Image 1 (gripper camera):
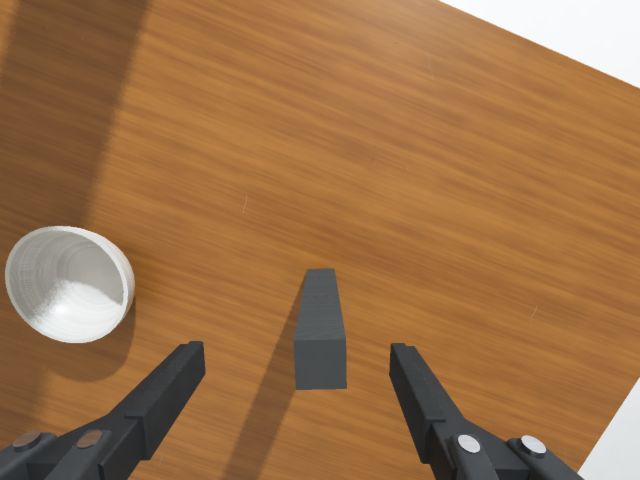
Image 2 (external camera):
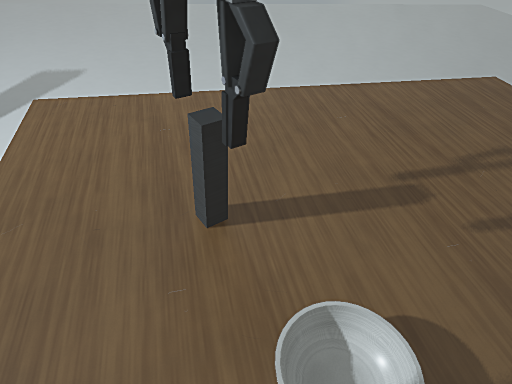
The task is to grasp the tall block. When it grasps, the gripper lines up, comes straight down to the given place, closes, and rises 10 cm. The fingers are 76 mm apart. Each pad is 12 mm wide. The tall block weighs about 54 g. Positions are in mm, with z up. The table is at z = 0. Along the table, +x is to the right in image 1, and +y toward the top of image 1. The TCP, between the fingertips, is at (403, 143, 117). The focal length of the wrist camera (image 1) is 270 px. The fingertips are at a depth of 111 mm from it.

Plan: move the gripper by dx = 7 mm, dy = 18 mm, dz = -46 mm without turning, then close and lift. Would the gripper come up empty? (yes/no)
yes

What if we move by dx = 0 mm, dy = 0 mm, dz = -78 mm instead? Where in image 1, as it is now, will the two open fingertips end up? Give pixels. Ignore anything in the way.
(252, 290) and (362, 291)

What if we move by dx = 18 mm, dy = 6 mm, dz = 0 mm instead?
(247, 344) and (434, 346)

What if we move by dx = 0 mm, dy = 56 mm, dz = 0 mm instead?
(194, 222) and (396, 223)

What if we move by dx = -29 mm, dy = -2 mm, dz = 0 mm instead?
(134, 362) and (317, 363)
